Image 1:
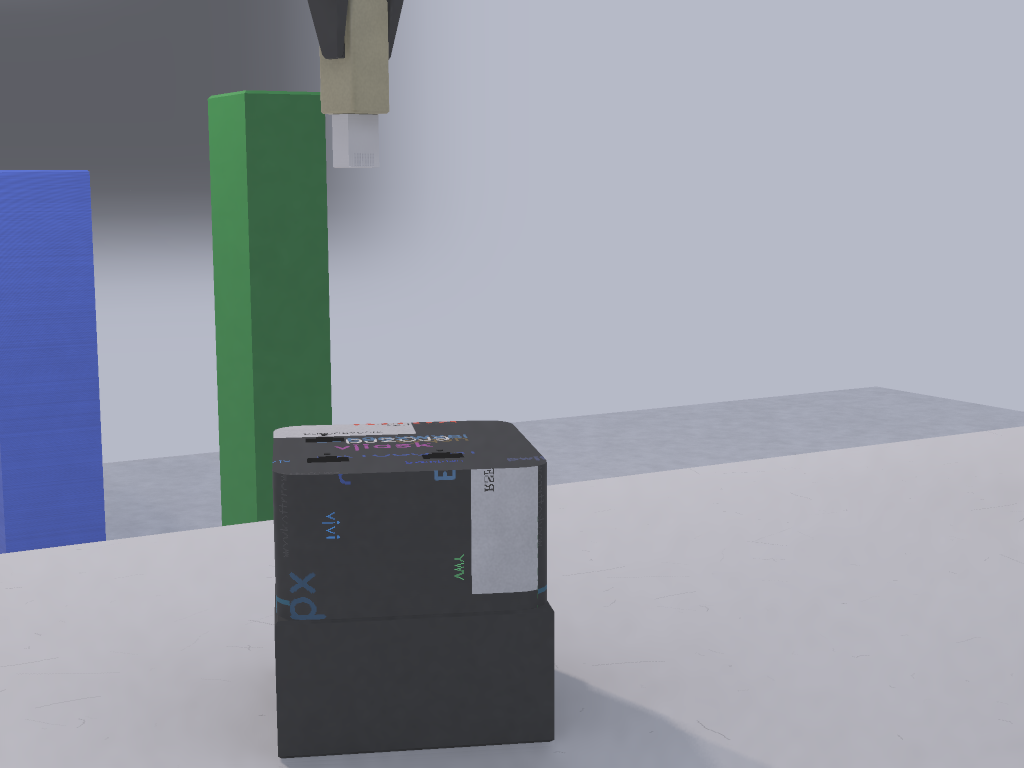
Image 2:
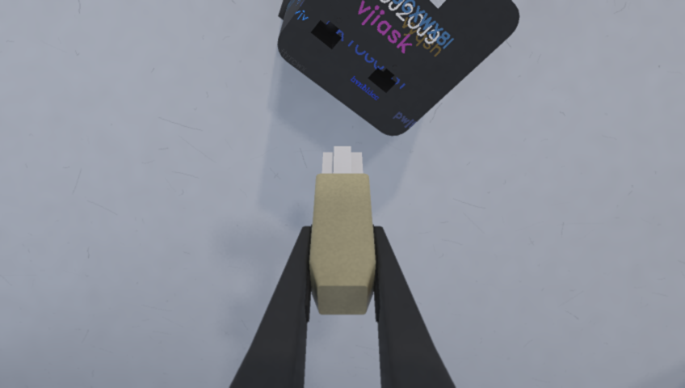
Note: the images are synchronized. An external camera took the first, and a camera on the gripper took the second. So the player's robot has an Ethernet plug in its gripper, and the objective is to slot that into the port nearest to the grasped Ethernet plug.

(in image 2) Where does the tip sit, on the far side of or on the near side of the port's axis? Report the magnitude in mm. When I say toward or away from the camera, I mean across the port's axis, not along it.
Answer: Far side, 6.5 mm

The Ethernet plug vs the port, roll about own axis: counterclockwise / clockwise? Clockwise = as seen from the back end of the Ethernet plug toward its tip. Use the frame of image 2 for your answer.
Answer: Counterclockwise

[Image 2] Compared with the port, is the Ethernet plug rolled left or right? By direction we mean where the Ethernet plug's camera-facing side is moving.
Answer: Left
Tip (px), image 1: (356, 167)
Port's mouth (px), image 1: (328, 459)
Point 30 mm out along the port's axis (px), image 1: (325, 357)
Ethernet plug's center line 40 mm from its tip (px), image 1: (353, 22)
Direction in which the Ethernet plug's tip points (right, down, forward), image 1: [0.01, 0.99, 0.14]
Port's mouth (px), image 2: (326, 35)
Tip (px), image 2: (342, 160)
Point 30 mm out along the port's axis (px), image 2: (324, 64)
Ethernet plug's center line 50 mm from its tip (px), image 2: (342, 295)
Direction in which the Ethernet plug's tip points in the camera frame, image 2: [0.00, -0.65, 0.76]
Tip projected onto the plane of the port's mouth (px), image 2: (342, 50)
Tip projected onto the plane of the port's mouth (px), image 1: (362, 459)
